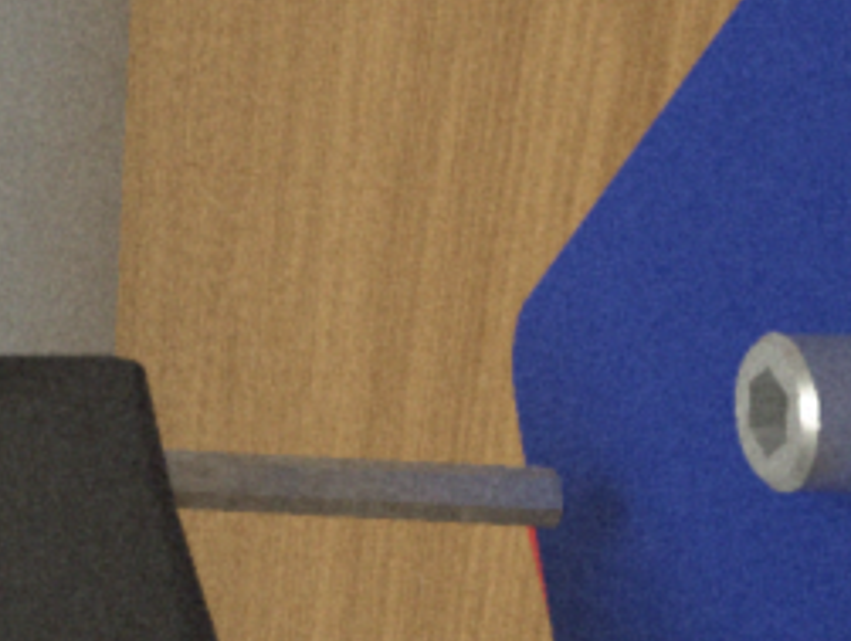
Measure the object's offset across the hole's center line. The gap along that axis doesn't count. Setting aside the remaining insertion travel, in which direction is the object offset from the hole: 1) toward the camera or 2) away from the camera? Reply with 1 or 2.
2
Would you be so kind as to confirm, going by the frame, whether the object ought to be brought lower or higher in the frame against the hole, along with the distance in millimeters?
Higher, 4 mm
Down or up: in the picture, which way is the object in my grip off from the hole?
down
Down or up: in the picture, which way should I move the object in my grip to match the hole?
up
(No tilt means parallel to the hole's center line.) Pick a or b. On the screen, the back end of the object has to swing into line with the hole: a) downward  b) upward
a
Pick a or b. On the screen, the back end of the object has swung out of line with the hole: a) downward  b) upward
b
